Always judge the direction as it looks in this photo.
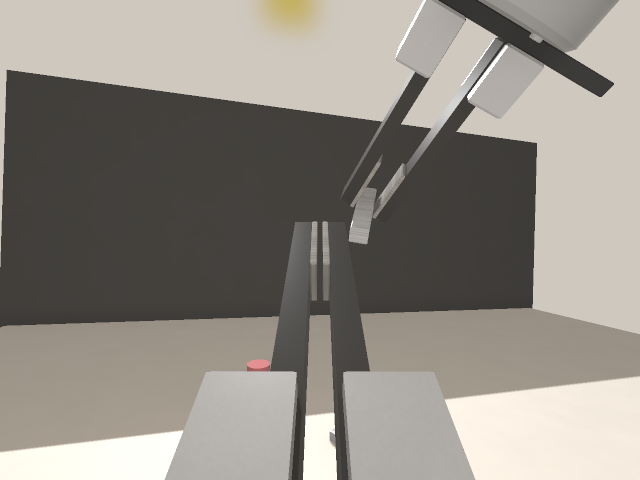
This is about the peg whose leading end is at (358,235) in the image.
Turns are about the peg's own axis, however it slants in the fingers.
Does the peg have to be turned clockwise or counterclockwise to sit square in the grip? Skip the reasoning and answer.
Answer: Clockwise
